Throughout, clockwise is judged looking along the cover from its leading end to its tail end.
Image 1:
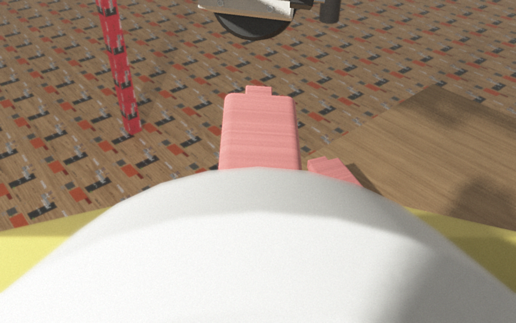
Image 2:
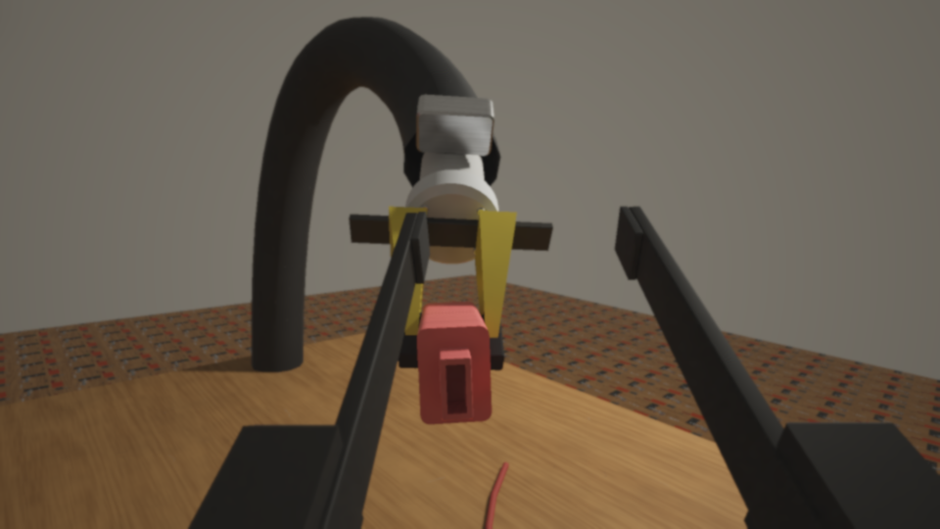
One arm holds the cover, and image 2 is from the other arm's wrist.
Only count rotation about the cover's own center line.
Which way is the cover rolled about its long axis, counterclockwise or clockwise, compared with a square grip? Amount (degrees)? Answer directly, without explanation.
counterclockwise, 5°

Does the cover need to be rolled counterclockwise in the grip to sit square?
no

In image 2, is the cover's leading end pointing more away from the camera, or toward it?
toward
